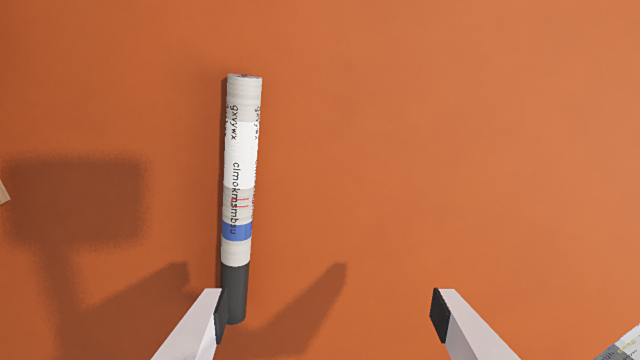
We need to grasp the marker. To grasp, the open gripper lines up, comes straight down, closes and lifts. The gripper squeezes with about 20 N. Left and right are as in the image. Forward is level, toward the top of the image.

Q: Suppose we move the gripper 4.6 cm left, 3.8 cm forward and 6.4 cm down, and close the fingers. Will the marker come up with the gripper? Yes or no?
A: Yes

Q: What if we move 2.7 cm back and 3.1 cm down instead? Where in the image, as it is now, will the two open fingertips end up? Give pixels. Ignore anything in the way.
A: (245, 305) and (405, 304)

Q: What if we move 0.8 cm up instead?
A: (222, 317) and (438, 316)

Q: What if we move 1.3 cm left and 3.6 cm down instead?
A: (215, 252) and (381, 253)

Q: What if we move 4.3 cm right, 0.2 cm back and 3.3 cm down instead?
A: (334, 256) and (498, 257)

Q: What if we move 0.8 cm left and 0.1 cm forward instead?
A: (207, 300) and (411, 300)
